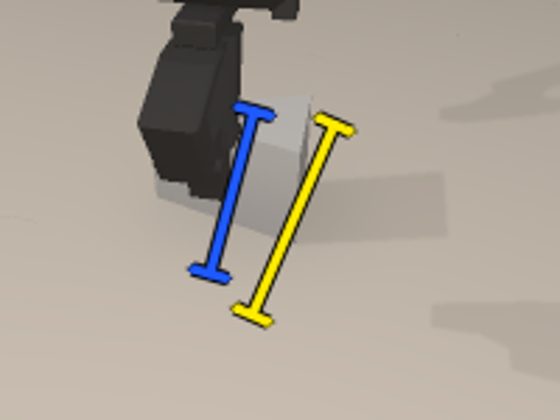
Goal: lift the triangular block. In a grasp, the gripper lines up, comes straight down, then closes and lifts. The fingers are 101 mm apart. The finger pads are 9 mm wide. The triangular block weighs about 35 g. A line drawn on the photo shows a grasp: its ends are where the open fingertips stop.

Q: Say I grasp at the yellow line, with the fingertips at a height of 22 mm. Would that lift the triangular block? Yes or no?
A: No
